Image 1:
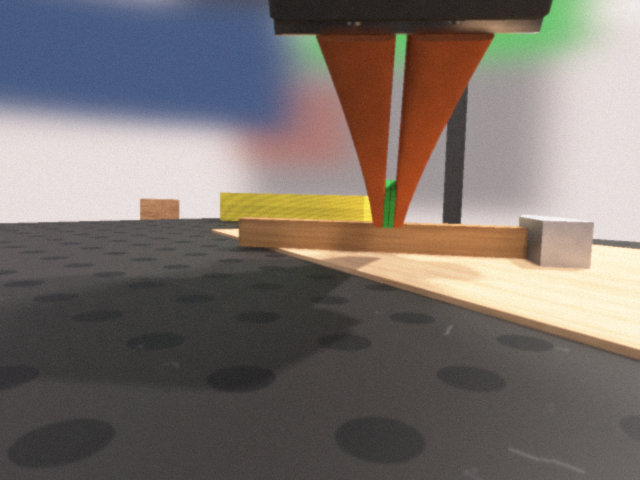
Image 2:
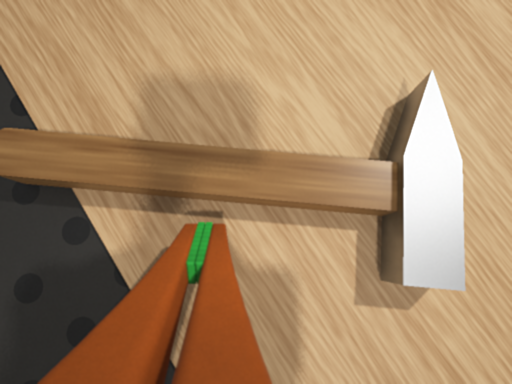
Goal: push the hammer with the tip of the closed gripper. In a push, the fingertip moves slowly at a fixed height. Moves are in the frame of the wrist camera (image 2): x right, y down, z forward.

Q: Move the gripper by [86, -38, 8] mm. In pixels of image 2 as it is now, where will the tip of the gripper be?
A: [430, 129]

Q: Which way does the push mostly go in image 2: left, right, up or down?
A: right

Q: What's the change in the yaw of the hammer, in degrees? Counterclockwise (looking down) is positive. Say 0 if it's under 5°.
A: -65

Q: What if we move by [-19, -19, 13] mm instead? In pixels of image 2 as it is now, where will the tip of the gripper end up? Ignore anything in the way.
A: [163, 180]
